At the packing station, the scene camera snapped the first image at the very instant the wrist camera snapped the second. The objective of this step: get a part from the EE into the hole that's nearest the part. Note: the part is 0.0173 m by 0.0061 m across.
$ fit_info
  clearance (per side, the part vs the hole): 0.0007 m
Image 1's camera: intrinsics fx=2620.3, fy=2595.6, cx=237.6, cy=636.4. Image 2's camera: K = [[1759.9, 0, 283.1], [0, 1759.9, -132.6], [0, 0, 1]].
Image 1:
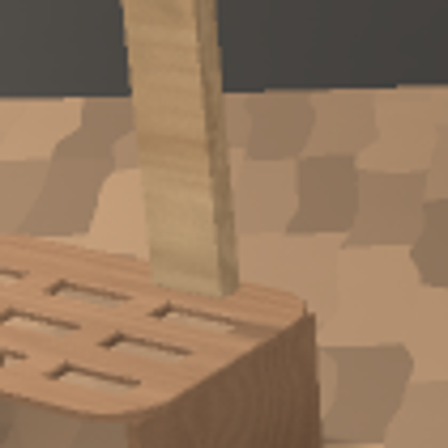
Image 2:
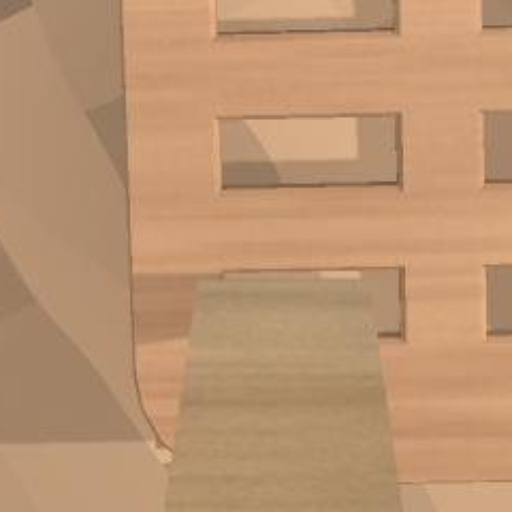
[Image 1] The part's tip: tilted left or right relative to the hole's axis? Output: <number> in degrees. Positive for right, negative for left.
1.0
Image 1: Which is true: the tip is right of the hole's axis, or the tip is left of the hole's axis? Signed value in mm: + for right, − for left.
0.4
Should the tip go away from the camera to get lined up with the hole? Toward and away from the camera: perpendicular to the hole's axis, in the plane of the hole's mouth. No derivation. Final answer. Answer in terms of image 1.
yes
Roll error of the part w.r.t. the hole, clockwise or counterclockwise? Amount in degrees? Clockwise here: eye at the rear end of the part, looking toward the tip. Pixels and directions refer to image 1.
1.6° clockwise
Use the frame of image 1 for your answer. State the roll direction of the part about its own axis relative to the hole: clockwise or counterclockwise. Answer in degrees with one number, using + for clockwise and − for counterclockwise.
1.6
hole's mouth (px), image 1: (196, 316)
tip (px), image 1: (196, 287)
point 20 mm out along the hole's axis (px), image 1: (189, 223)
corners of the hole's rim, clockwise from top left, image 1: (148, 314), (170, 302), (245, 318), (223, 331)
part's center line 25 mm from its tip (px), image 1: (184, 167)
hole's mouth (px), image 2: (312, 307)
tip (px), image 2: (283, 307)
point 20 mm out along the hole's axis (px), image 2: (311, 381)
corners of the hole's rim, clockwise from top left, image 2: (223, 275), (399, 271), (401, 339), (225, 343)
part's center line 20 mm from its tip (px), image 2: (283, 384)
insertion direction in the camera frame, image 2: [0.02, -0.10, 0.99]
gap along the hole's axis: 7.9 mm
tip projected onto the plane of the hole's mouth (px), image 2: (285, 280)
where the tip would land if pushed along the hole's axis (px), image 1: (199, 324)
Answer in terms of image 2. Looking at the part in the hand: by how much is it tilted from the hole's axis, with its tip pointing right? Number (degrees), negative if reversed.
-1.1
